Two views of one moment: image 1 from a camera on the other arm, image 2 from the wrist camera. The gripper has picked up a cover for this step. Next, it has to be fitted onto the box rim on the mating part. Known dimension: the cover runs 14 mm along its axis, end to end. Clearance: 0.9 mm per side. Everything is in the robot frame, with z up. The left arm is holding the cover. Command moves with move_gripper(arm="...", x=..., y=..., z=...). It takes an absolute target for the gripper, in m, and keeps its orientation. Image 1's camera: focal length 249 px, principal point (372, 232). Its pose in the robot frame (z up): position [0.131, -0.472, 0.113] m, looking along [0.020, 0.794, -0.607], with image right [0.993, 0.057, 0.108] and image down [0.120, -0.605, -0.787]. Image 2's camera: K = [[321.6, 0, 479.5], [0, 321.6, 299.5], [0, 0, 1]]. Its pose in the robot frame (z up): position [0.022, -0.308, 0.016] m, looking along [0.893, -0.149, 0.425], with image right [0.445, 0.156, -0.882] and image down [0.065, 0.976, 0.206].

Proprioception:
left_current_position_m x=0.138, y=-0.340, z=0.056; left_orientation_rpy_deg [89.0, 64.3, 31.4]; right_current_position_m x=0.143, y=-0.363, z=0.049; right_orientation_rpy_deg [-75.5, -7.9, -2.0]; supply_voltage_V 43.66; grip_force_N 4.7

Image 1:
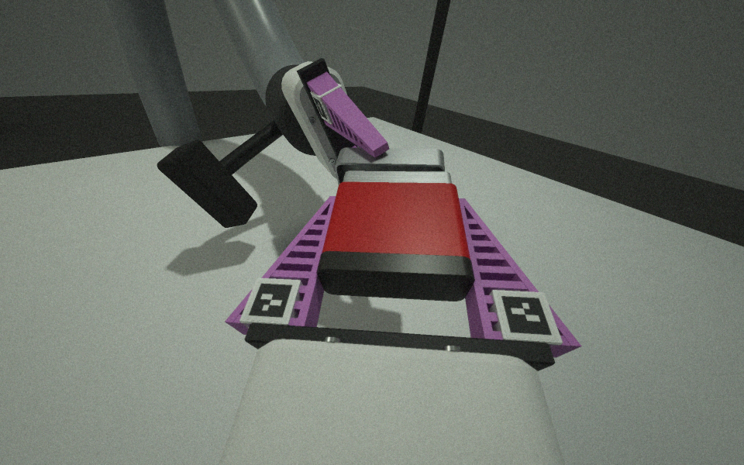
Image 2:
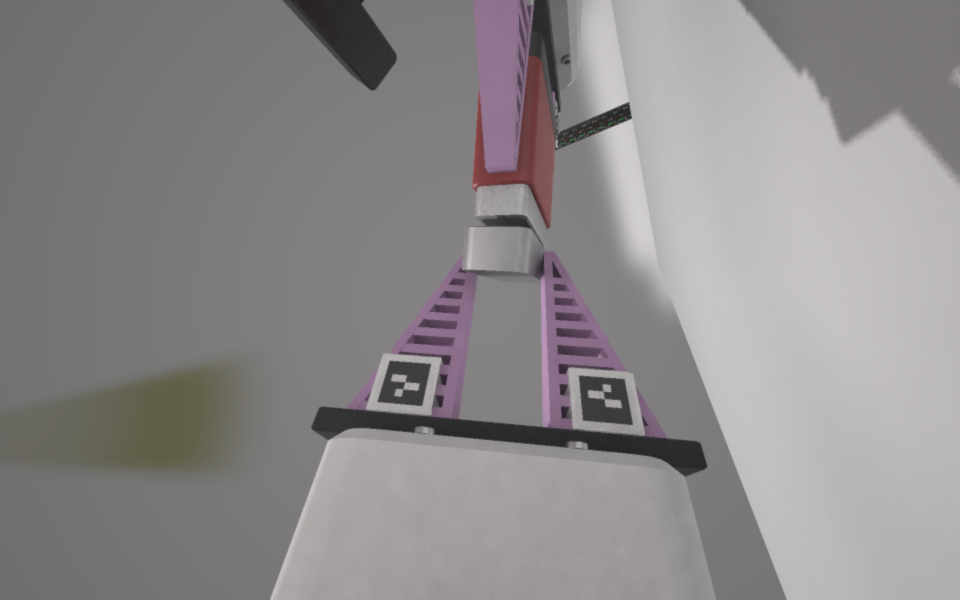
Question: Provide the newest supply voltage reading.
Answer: 43.66 V

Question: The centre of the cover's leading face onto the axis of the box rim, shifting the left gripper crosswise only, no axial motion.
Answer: move_gripper(arm="left", x=0.142, y=-0.340, z=0.057)

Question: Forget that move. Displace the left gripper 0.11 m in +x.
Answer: move_gripper(arm="left", x=0.248, y=-0.340, z=0.056)
